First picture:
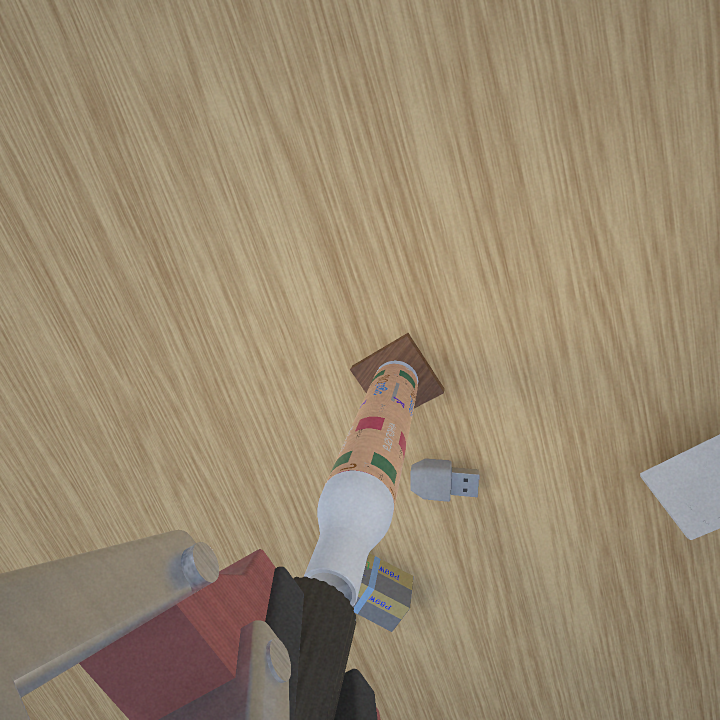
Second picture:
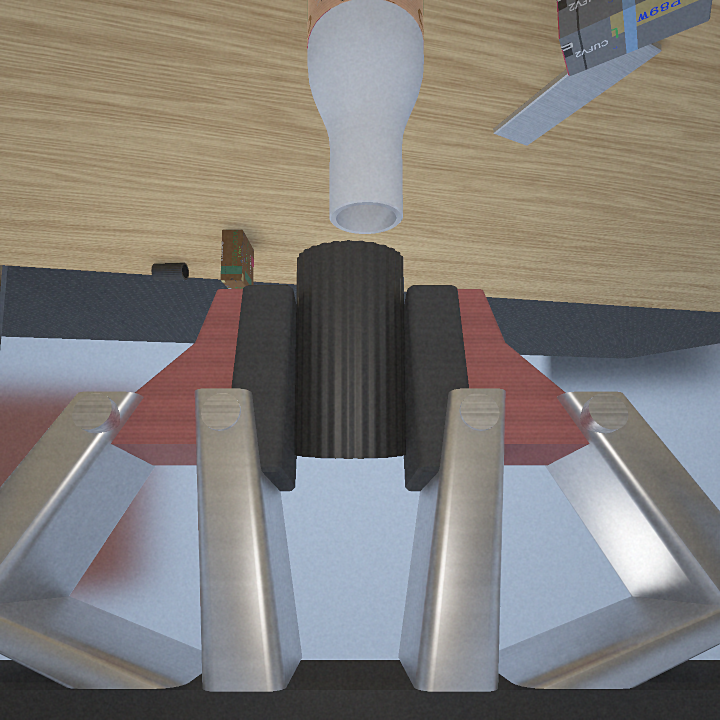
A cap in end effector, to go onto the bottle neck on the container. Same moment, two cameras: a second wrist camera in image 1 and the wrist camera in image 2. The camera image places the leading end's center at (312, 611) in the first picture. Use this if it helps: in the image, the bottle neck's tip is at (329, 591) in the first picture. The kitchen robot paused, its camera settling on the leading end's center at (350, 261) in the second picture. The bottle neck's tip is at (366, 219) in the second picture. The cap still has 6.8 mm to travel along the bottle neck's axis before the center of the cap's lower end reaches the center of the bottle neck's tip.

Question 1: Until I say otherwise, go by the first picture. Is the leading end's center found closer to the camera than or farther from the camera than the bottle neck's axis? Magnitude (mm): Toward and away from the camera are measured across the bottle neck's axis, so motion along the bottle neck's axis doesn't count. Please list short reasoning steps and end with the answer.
The first picture: leading end at (312, 611), bottle neck at (329, 591)
The second picture: leading end at (350, 261), bottle neck at (366, 219)
Let g be the gap along the axis, d the offset away from the first picture's camera, and s the offset to the right in the first picture
s ≈ -1.7 mm
In the first picture it looks 4.0 mm out along the axis: 0.76 g + 0.65 d + 0.01 s = 4.0
In the second picture it looks -2.5 mm across the axis (right is positive): 0.67 d + 0.74 s = -2.5
Solving: g = 6.9 mm, d = -1.9 mm
Final answer: 1.9 mm closer
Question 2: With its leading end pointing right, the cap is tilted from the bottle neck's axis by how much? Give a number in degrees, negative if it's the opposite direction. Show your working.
Leading end at (312, 611)
10 mm back along its center line: (294, 664)
If it were straight, that would be at (294, 664)
The difference has a component of 0.0 px right
At about 6.28 px/mm, that's 0.0 / 6.28 = 0.0 mm
Its back end leans asin(0.0 / 10) = 0° that way
Final answer: 0
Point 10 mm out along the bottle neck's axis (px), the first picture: (314, 637)
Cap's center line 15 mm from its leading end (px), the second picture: (350, 358)
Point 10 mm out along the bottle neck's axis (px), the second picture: (366, 282)
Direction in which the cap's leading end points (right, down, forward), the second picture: [0.00, -0.99, 0.11]
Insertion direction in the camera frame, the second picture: [0.00, -0.99, 0.11]
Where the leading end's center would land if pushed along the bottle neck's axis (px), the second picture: (350, 219)
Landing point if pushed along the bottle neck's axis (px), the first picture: (322, 581)
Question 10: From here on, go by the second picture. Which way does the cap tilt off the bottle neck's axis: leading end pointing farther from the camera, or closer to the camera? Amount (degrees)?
0 deg
